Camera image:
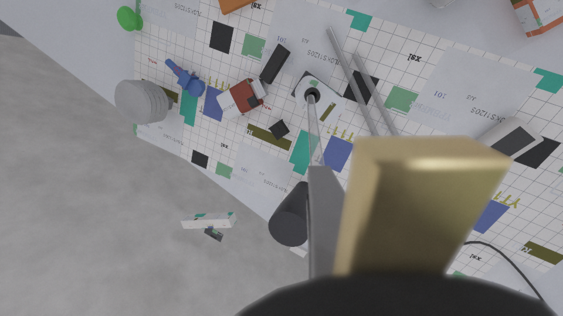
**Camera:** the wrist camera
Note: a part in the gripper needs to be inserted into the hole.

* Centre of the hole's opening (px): (312, 96)
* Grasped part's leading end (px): (310, 98)
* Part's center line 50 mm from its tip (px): (312, 120)
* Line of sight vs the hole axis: 14 deg
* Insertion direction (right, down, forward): [0.02, -0.48, 0.88]

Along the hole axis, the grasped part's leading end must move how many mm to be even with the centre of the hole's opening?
Can't tell exactly when looking along the axis: roughly 13 to 36 mm. A look from the side would help.
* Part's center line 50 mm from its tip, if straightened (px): (317, 114)
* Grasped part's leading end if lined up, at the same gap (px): (314, 101)
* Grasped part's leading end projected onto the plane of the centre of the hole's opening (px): (308, 93)

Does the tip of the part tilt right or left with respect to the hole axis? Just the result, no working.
Right

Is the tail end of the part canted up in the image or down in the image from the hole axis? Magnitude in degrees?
Down, 6 deg

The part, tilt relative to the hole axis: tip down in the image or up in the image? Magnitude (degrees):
Up, 6 deg

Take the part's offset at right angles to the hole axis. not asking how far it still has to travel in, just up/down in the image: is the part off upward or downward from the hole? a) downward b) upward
b

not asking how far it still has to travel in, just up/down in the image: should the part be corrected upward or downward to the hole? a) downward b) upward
a
